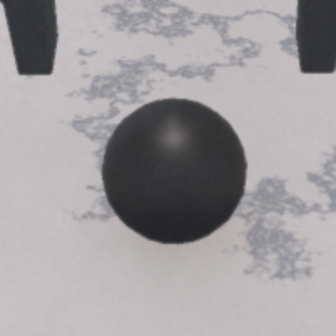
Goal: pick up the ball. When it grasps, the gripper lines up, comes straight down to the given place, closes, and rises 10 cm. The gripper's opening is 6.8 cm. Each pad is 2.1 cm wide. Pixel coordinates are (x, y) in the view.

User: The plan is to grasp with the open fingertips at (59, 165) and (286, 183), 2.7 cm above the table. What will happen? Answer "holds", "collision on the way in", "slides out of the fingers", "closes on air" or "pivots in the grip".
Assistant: holds
